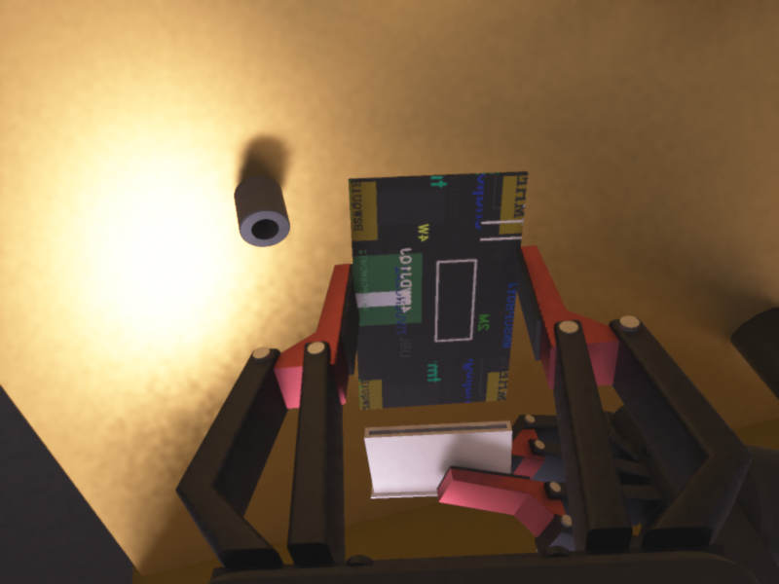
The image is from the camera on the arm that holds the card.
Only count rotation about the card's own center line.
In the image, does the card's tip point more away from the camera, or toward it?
away
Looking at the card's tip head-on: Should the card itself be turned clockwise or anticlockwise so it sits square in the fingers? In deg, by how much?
7 degrees anticlockwise
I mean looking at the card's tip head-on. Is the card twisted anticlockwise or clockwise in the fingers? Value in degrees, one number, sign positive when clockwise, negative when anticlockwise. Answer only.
7
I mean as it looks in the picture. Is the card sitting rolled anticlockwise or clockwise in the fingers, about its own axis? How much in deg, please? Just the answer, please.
7 degrees anticlockwise
